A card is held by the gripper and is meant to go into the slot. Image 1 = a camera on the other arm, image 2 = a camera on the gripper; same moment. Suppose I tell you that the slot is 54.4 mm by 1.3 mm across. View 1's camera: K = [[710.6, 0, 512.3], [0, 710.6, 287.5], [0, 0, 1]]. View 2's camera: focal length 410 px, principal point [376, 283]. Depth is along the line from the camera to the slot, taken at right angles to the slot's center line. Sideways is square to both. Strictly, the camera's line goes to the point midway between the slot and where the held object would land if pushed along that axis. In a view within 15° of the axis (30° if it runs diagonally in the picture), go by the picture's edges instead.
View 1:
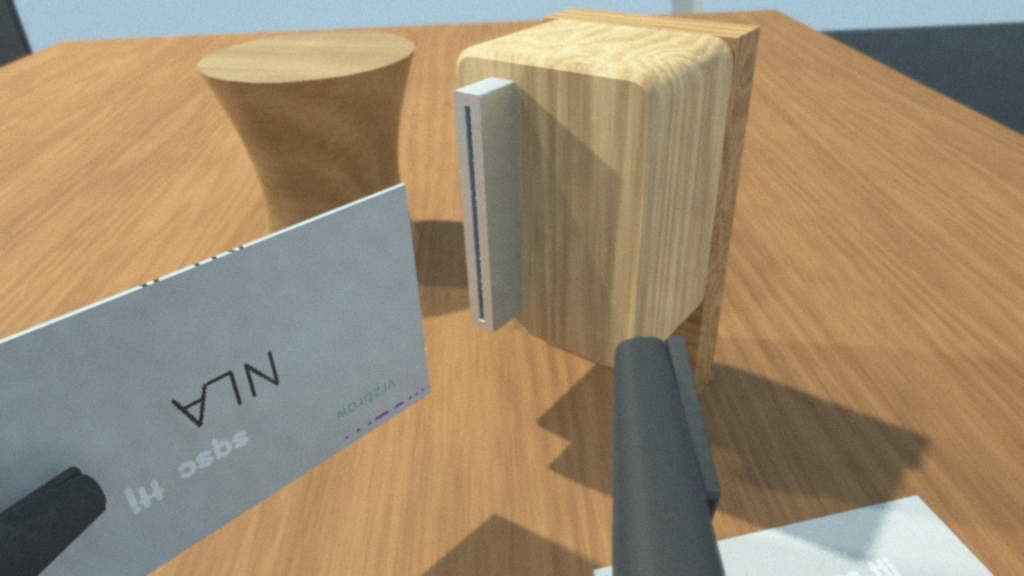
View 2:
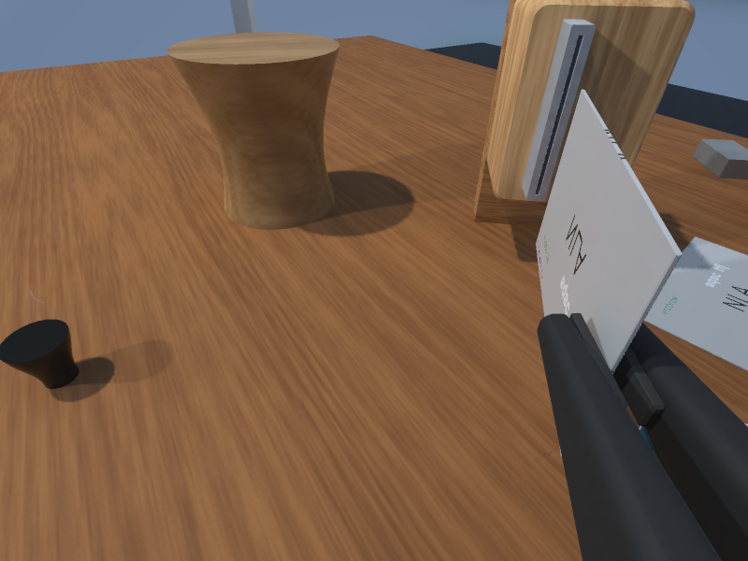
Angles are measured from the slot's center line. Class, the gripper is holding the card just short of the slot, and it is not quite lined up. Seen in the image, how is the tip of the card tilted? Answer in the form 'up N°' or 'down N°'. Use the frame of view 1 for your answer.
down 4°

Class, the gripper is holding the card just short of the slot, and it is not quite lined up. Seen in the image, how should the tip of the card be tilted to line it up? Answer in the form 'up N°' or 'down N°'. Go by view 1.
up 4°

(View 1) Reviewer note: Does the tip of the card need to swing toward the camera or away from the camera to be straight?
The tip needs to swing 5° away from the camera.

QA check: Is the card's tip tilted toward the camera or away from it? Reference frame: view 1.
The tip is tilted 5° toward the camera.

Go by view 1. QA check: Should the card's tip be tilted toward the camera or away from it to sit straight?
The tip should be tilted 5° away from the camera.

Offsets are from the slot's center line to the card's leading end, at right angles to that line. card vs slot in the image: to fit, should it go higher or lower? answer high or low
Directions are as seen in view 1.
high

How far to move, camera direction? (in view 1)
7.2 mm toward the camera.

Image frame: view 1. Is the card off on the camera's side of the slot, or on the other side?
the other side

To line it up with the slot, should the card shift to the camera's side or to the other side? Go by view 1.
the camera's side
